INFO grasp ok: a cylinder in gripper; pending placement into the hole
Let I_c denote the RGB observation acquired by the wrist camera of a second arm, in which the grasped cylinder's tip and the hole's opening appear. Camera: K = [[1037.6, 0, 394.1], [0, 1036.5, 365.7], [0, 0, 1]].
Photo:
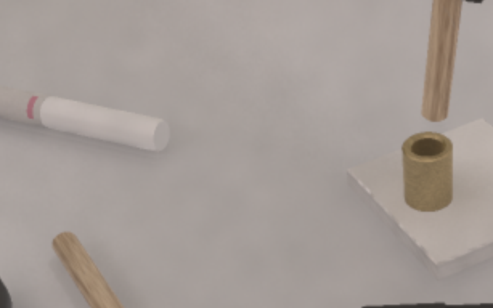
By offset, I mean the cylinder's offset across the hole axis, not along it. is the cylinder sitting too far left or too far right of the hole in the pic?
too far right
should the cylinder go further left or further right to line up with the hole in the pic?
further left
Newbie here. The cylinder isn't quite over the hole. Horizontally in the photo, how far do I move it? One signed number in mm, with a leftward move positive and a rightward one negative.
+2 mm
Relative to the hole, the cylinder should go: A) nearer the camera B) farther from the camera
A
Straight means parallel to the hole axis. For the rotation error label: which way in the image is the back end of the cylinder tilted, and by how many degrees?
Right, 7°
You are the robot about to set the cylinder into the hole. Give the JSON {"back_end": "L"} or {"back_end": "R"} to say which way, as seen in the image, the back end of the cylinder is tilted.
{"back_end": "R"}
